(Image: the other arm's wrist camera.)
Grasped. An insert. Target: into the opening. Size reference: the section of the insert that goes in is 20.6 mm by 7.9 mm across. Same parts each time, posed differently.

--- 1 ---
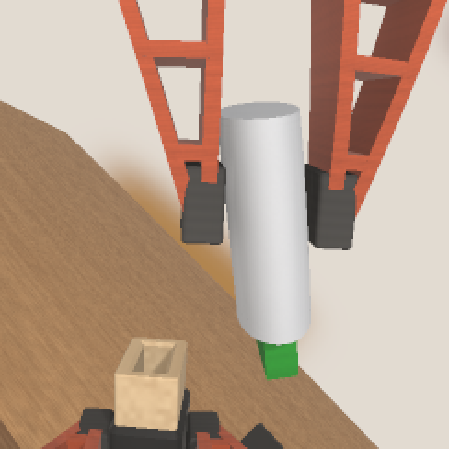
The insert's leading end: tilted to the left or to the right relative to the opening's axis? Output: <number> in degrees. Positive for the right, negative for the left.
+8.7
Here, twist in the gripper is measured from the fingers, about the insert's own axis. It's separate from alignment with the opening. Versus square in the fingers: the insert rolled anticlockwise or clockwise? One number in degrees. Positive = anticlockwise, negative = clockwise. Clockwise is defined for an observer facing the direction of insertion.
+0.8
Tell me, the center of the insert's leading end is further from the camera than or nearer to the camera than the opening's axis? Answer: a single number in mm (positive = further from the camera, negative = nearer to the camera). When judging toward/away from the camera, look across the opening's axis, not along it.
-3

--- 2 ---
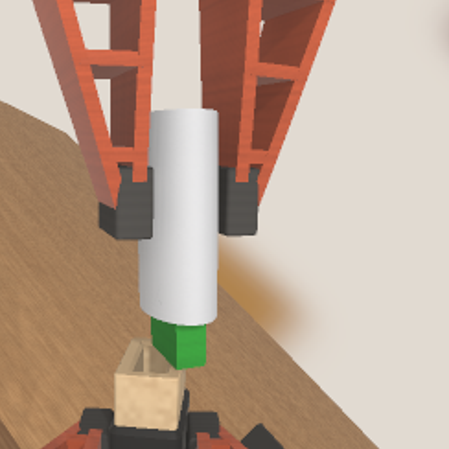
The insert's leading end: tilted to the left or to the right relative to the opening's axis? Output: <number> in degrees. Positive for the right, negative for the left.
+2.6
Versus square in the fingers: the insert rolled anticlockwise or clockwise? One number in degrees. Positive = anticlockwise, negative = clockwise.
0.0
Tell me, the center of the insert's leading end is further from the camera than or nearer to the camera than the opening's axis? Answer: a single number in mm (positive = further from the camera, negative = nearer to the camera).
0
